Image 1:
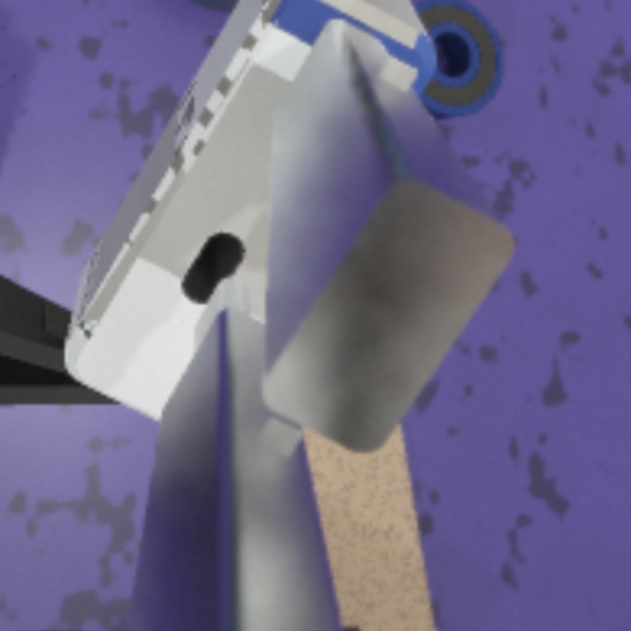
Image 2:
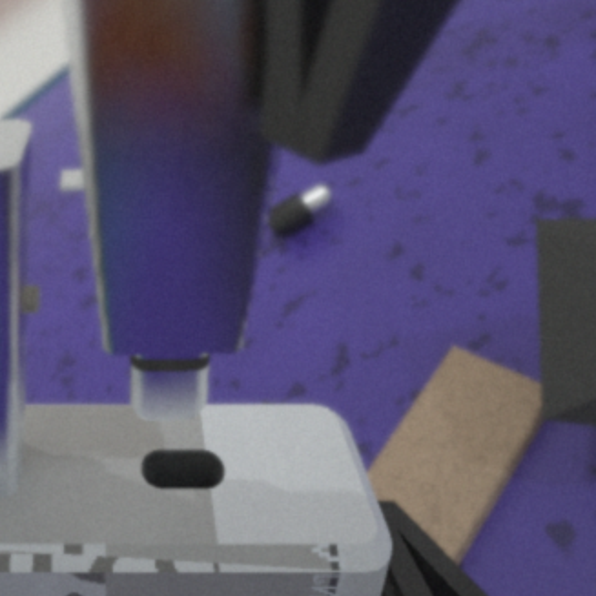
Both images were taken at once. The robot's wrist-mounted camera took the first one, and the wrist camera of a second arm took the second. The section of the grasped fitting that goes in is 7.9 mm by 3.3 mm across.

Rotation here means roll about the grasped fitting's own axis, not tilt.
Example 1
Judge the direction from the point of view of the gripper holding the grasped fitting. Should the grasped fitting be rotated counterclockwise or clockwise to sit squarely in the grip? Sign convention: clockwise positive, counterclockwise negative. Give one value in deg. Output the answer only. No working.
-28

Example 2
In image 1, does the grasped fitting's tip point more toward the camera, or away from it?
Away

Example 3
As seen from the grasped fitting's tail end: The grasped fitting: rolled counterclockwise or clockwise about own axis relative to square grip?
Clockwise

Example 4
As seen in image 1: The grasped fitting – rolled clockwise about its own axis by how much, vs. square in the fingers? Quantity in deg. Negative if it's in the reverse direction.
+28
